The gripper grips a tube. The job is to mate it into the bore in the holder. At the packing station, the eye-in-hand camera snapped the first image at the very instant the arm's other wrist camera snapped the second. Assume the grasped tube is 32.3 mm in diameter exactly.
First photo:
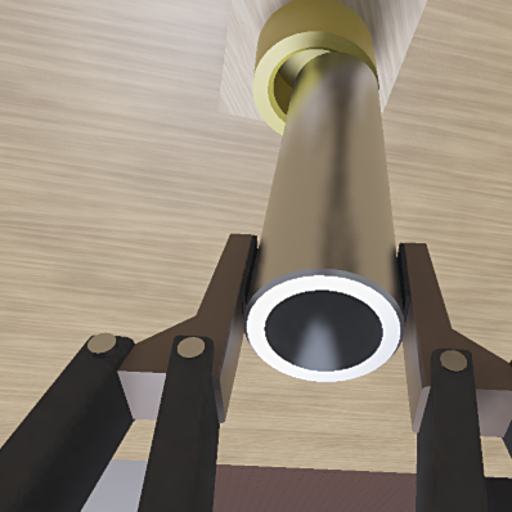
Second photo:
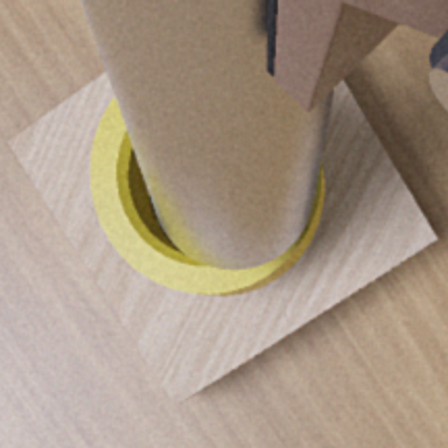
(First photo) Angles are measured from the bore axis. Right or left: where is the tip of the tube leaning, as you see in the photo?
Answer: right
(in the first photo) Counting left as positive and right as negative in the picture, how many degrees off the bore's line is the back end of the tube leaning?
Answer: 3°
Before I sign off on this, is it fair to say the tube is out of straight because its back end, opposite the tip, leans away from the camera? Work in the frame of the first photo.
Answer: No
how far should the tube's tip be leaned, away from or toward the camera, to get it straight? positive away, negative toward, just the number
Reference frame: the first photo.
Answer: -11°
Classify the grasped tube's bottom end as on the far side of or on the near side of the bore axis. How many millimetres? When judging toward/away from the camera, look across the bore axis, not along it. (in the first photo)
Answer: Near side, 1 mm
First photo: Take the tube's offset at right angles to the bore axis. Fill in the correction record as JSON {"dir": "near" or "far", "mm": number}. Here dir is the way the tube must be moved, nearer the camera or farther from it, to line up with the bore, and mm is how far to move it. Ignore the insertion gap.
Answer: {"dir": "far", "mm": 1}
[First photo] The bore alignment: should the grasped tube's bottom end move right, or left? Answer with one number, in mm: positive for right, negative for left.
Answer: -7
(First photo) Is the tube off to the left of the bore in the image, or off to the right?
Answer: It's off to the right.
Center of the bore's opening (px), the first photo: (316,92)
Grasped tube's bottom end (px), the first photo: (335,96)
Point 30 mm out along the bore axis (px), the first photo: (317,141)
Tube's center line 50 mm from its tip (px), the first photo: (332,161)
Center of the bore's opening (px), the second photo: (204,174)
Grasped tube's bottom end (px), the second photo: (233,189)
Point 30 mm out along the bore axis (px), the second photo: (182,151)
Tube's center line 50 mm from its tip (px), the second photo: (225,88)
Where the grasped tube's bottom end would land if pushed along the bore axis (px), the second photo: (236,192)
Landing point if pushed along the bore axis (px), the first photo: (335,88)
